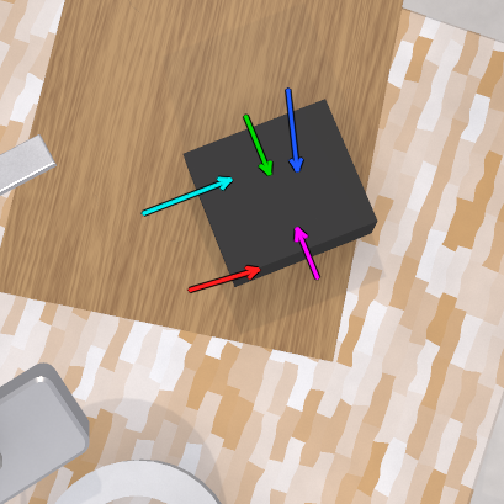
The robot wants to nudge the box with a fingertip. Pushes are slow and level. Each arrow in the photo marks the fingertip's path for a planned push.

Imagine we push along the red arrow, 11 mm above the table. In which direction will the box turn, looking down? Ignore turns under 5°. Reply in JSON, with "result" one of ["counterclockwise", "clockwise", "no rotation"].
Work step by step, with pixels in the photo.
The push goes from (190, 289) to (257, 269).
In the photo, it goes mostly right.
The center of mass is at (279, 194).
The push's line passes below the center of mass.
Pushing right, below the center of mass, turns it counterclockwise.
Answer: {"result": "counterclockwise"}
